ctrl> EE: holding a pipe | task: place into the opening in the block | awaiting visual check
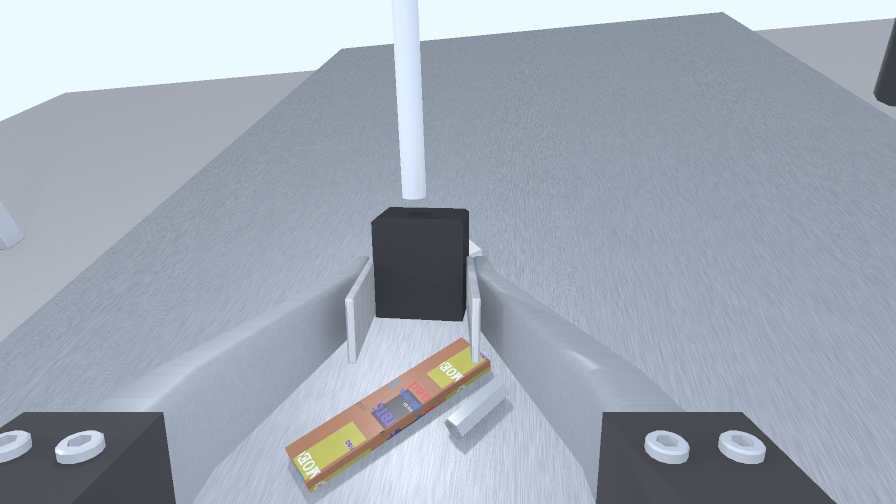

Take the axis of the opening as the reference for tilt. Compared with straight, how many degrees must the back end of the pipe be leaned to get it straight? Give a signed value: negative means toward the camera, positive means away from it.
+3°
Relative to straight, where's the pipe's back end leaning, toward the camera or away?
It's leaning toward the camera.
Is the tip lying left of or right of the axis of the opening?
Left
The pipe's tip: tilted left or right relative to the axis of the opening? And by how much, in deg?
Right, 1°
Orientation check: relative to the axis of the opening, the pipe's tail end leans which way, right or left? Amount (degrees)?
Left, 1°
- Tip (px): [414, 196]
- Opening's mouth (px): [422, 212]
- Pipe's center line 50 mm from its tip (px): [404, 5]
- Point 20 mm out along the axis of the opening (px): [420, 142]
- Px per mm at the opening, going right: 3.4
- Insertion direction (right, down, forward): [0.01, 0.96, 0.27]
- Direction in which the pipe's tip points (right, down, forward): [0.03, 0.95, 0.33]
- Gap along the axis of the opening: 4.9 mm
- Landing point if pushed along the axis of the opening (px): [414, 213]
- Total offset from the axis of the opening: 2.4 mm
